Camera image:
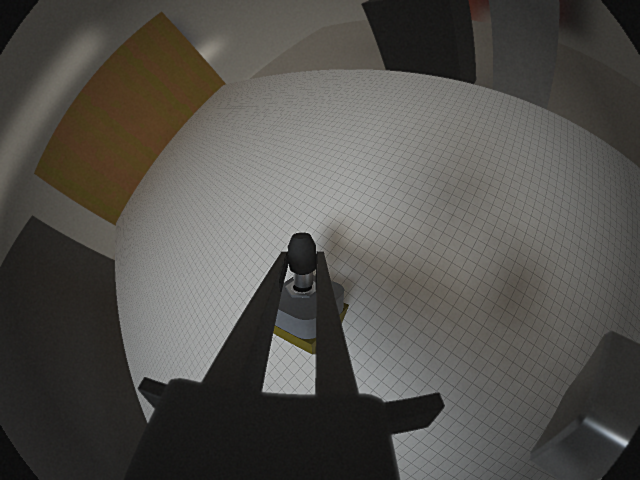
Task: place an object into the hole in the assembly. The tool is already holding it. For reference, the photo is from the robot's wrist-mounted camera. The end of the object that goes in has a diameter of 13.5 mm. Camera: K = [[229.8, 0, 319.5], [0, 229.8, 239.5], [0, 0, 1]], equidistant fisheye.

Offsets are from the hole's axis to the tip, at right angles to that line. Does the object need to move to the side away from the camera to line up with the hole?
Yes

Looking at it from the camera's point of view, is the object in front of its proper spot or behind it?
front

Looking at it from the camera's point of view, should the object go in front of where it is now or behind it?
behind
